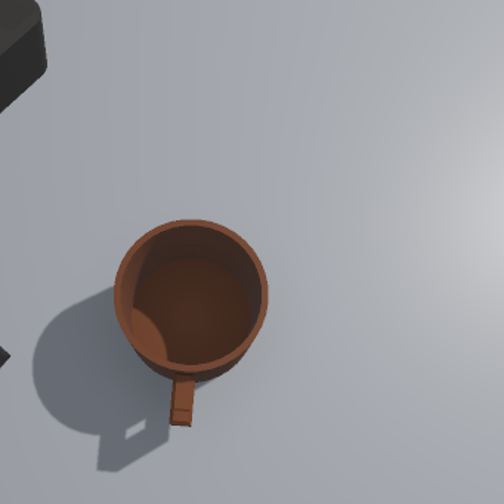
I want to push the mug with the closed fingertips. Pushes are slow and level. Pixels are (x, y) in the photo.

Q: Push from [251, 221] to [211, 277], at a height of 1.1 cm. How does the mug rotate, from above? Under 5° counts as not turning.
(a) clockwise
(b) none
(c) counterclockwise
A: b
